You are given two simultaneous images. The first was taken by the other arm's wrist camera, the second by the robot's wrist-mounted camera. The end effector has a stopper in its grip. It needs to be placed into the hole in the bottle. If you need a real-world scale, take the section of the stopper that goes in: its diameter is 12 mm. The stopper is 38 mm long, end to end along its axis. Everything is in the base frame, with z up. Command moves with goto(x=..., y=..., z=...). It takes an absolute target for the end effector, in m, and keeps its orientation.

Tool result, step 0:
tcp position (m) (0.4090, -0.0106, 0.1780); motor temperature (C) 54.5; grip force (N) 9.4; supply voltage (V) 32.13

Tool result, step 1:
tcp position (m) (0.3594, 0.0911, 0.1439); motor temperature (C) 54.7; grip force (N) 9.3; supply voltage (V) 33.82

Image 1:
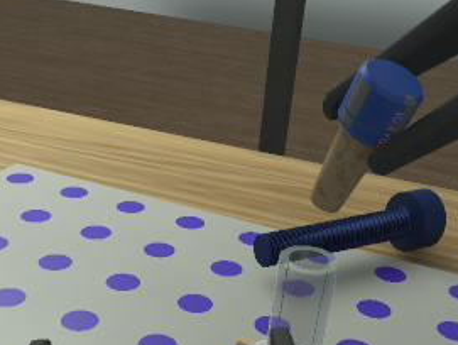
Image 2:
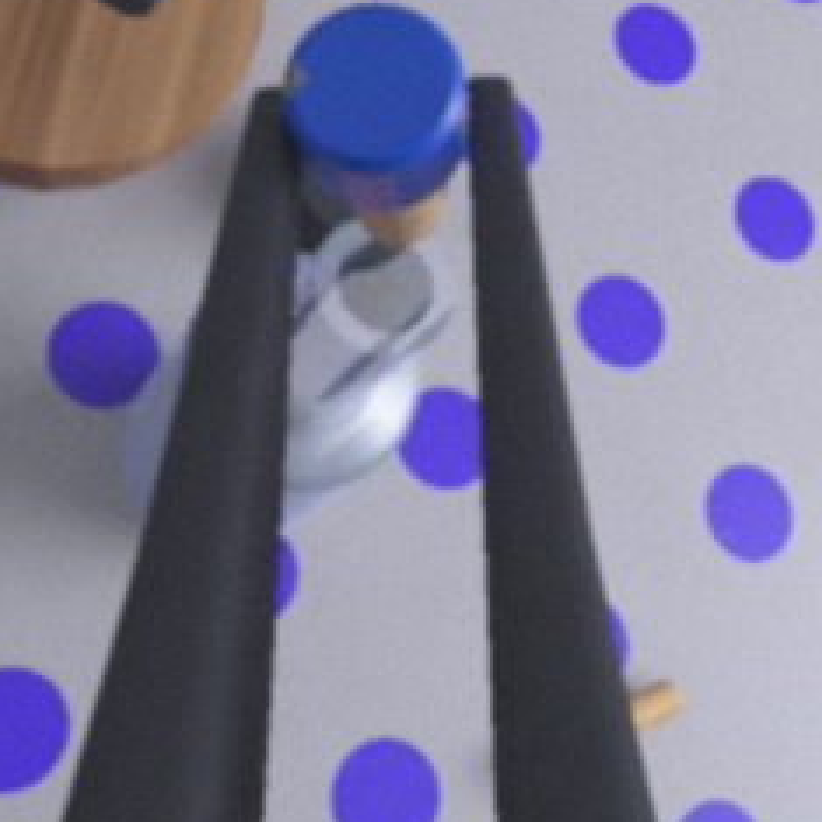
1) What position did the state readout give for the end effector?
(0.3594, 0.0911, 0.1439)
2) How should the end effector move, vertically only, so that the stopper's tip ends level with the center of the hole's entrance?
goto(x=0.3594, y=0.0911, z=0.1227)
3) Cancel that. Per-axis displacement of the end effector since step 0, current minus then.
(-0.0496, 0.1017, -0.0341)
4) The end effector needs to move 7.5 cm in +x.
goto(x=0.4344, y=0.0911, z=0.1439)
